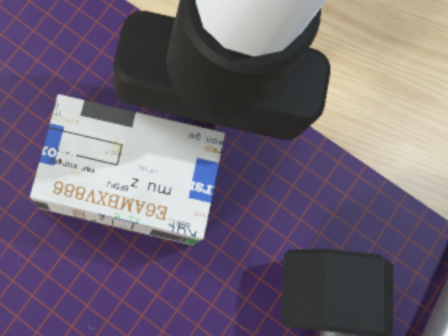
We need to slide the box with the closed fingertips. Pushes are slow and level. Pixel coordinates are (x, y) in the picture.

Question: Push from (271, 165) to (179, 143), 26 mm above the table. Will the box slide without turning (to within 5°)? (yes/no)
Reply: no
